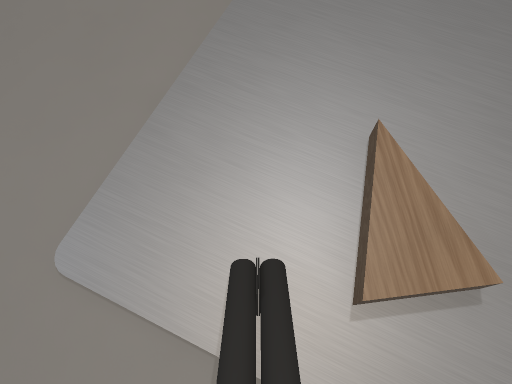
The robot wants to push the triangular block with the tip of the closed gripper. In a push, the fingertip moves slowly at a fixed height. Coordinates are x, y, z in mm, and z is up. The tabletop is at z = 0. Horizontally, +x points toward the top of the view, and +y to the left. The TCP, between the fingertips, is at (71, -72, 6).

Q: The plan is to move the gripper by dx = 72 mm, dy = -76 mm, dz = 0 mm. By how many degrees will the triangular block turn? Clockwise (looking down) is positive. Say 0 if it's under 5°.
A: 26
